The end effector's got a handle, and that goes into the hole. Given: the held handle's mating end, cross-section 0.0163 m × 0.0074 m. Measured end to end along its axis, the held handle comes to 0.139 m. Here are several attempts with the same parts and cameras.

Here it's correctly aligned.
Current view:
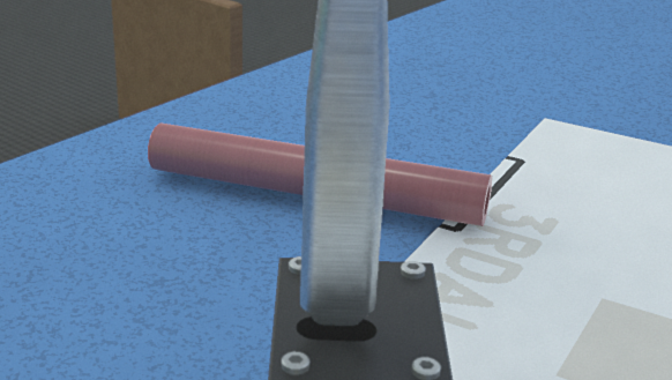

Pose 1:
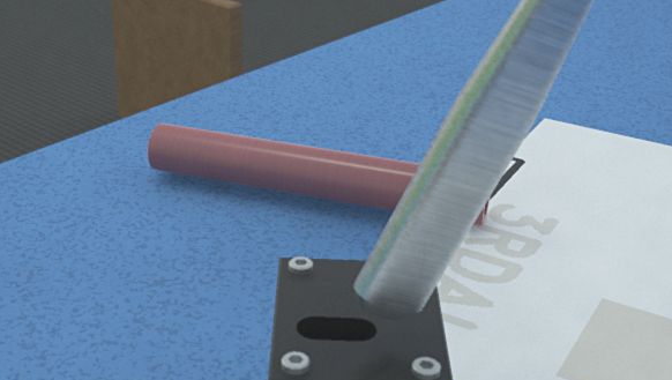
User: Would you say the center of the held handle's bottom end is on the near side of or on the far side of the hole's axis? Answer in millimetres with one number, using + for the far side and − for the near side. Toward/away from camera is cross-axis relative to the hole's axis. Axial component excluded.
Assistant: -3

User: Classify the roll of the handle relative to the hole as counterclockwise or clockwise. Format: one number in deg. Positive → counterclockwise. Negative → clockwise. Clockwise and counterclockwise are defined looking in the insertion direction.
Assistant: 13.6

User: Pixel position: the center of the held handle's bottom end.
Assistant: (379, 310)

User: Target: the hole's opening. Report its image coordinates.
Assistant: (336, 328)

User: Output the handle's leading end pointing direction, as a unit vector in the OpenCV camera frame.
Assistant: [-0.38, 0.80, 0.46]

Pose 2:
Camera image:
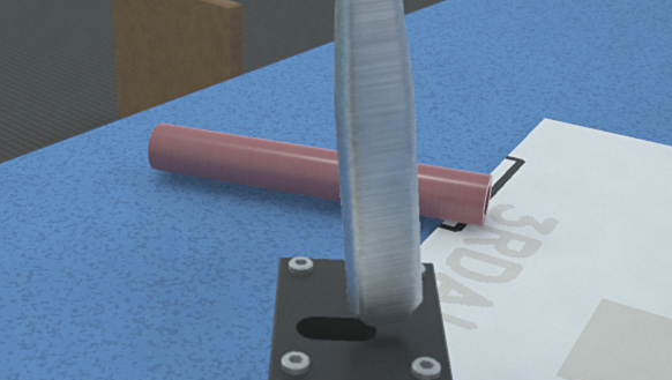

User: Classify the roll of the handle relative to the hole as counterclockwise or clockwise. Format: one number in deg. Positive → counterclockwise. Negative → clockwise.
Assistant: 14.2

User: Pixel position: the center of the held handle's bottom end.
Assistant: (386, 318)

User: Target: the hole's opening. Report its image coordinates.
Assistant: (336, 328)

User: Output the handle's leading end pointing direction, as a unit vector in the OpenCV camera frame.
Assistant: [0.09, 0.92, 0.39]

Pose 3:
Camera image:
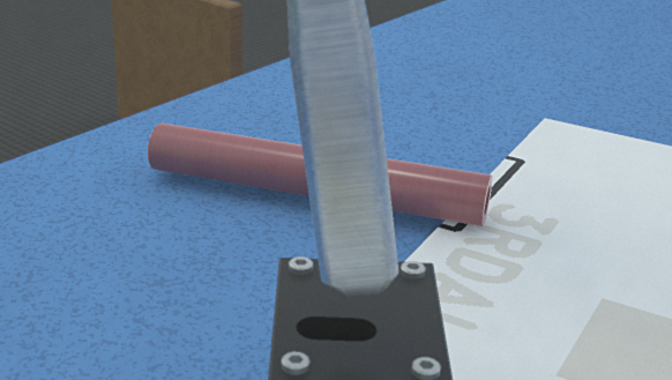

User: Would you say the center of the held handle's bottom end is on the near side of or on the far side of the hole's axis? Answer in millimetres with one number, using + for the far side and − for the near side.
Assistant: -3

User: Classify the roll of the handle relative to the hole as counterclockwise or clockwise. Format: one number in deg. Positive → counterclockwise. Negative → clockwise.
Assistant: -0.2

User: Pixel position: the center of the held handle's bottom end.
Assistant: (361, 291)

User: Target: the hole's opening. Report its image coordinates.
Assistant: (336, 328)

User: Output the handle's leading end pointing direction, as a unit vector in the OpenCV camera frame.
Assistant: [0.15, 0.91, 0.39]

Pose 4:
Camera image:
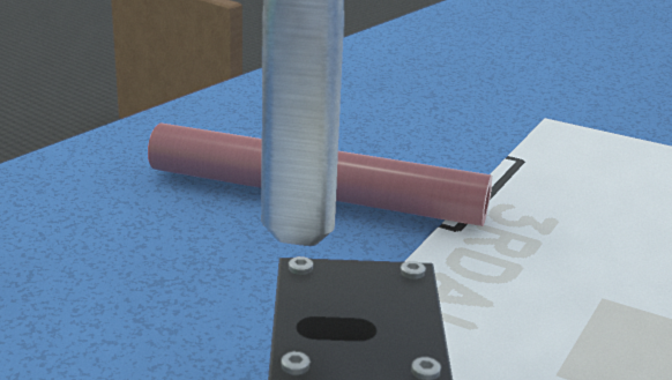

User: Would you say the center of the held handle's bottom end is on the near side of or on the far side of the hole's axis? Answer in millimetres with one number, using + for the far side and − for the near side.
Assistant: 10

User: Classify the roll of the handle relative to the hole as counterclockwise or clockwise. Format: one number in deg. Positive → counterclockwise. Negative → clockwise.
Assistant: -11.2

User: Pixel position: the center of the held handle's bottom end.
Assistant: (297, 239)

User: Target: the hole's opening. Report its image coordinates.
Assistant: (336, 328)

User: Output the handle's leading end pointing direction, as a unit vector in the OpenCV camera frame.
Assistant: [-0.01, 0.88, 0.47]

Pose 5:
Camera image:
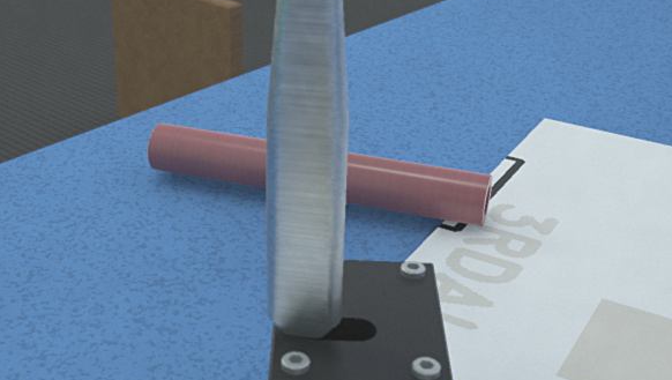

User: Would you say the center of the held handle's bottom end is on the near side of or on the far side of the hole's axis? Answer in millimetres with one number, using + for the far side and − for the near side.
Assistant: -2

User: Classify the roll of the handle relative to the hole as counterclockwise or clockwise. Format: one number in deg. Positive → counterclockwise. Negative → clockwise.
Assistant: -10.1

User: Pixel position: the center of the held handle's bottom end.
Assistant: (303, 330)

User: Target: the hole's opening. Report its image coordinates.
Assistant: (336, 328)

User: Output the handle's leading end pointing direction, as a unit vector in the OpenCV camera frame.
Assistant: [0.00, 0.89, 0.46]

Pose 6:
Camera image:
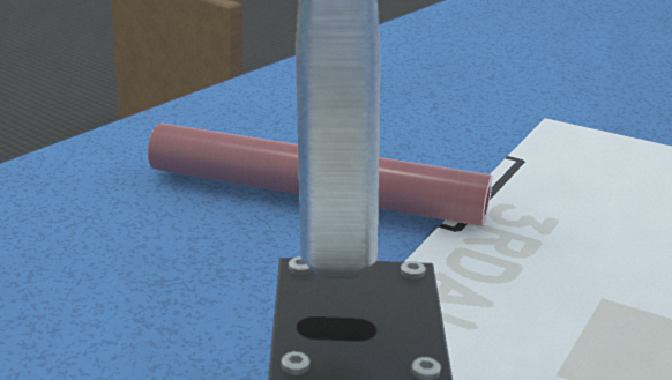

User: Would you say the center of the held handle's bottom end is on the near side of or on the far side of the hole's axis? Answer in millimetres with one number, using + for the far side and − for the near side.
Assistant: 2

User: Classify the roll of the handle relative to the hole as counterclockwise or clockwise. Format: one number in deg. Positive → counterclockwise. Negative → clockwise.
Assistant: -2.4

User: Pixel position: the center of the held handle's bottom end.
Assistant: (338, 272)

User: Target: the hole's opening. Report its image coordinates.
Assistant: (336, 328)

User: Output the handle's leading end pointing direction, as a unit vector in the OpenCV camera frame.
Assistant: [0.04, 0.88, 0.47]

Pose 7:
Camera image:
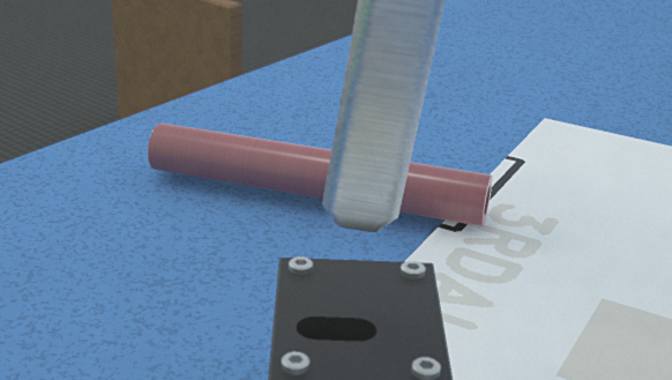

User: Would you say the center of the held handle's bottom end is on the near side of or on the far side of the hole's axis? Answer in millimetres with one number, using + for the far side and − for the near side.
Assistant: 5

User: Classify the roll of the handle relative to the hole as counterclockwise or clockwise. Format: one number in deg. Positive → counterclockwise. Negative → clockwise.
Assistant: -1.8

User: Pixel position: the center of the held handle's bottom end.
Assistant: (357, 225)

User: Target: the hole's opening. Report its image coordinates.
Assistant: (336, 328)

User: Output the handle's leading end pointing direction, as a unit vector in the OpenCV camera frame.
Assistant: [-0.13, 0.88, 0.46]
